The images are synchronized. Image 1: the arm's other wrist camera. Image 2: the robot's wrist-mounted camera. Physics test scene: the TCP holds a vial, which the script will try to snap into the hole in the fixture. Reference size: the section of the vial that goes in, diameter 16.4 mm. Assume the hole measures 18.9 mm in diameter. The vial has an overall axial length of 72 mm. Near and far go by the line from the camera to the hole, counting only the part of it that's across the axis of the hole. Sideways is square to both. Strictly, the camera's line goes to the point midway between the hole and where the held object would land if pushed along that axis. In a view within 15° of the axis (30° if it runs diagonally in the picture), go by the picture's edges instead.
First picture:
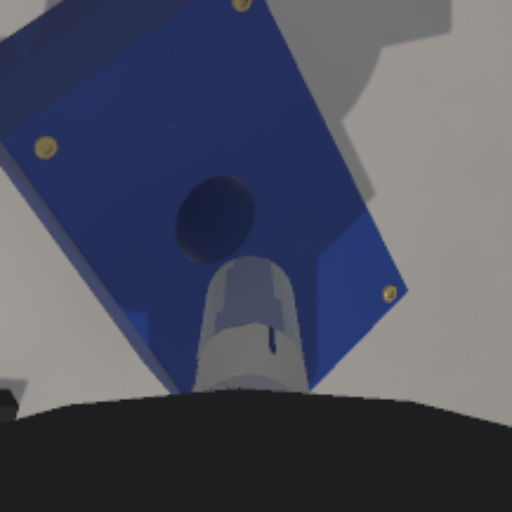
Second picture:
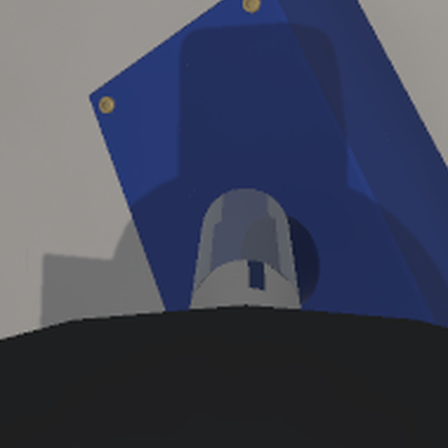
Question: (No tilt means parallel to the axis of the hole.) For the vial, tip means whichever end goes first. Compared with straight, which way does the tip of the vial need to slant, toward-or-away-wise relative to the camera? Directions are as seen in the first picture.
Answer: Toward the camera
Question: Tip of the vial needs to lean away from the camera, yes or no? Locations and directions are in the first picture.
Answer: No
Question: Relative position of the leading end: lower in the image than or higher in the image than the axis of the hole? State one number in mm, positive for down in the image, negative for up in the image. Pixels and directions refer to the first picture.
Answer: 8.0
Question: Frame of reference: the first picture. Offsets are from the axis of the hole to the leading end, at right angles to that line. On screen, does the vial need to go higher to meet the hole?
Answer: Yes
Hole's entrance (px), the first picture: (216, 219)
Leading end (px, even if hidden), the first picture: (250, 297)
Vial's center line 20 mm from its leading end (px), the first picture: (250, 338)
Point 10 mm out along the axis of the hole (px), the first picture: (241, 237)
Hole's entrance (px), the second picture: (278, 260)
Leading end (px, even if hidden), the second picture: (245, 229)
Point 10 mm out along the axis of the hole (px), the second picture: (253, 269)
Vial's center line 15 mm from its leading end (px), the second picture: (245, 261)
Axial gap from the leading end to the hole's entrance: 17.1 mm
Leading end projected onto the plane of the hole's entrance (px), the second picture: (289, 218)
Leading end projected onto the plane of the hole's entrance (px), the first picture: (205, 261)
